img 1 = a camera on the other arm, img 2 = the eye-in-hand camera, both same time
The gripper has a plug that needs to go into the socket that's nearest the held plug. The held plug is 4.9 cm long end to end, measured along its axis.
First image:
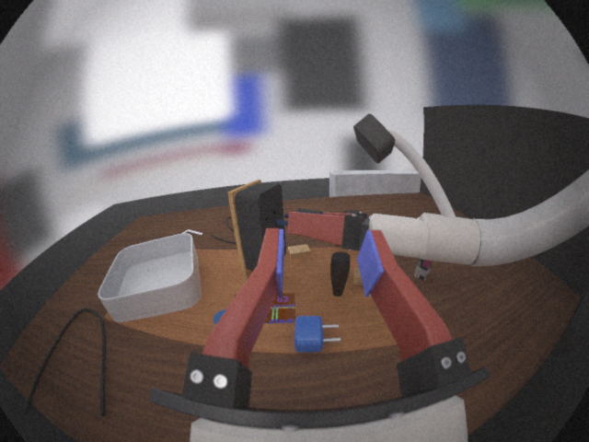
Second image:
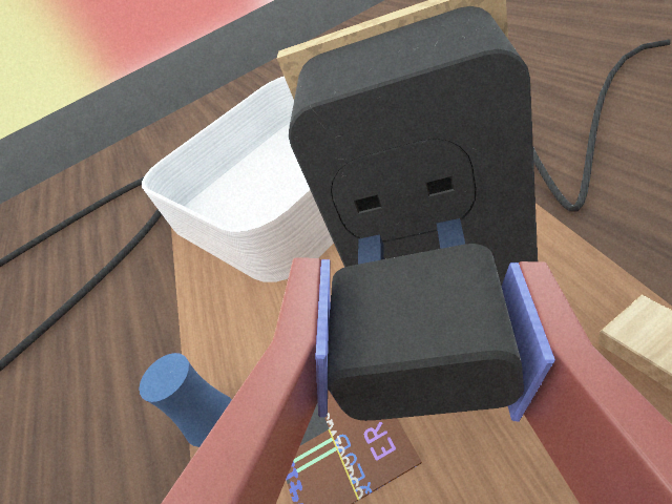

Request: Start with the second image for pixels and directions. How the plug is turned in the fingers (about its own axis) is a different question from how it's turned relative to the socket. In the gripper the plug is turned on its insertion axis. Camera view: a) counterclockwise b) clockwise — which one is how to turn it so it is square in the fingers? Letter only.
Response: b

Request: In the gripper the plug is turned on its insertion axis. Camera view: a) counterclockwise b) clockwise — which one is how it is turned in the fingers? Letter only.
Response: a

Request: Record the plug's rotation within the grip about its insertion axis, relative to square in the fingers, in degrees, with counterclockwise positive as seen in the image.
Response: +18.5°

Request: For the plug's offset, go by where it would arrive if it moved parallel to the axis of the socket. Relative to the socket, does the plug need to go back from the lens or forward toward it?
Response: Forward toward the lens, 2 mm.

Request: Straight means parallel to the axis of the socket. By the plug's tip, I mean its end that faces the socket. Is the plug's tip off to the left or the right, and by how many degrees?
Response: The right, 2.0°

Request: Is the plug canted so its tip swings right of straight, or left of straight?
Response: Right

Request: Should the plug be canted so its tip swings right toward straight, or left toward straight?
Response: Left
